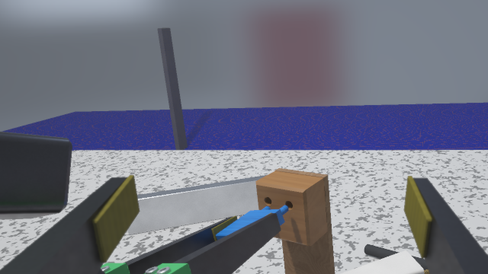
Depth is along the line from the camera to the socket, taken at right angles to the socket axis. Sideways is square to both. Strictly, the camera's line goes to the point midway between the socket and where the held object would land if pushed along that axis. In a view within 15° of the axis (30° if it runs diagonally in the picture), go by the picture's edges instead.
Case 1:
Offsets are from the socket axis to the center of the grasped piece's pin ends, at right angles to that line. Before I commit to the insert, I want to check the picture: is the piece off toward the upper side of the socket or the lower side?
It's off toward the lower side in the picture.
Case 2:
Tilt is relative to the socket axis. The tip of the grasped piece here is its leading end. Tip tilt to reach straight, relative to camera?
7.7° away from the camera.
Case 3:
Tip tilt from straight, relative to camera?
7.7° toward the camera.
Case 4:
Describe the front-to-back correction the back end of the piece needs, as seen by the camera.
Leaning toward the camera
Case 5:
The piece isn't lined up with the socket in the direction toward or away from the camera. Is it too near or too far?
Too far
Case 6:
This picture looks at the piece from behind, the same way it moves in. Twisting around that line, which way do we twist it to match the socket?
Clockwise.
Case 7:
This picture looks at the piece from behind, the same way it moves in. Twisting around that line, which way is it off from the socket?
Counterclockwise.
